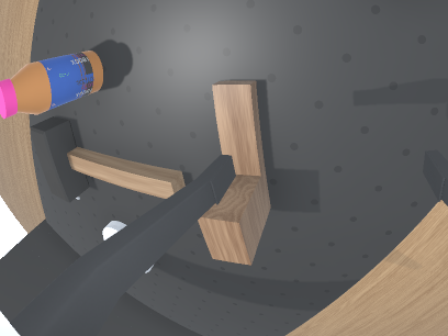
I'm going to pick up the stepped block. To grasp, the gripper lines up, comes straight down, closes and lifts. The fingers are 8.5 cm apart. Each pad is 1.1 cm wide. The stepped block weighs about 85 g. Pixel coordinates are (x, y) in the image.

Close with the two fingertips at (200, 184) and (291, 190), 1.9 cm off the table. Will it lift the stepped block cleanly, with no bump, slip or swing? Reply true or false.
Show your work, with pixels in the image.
Way in: clear.
The fingers overlap it by 5.5 cm from their tips.
Width at the pads: 3.1 cm
Once gripped, the pads press on it head-on.
Weight: about 85 g
Center of mass: (238, 191), 0.4 cm horizontally from the middle of where it's gripped
The pads can hold that.
Answer: true
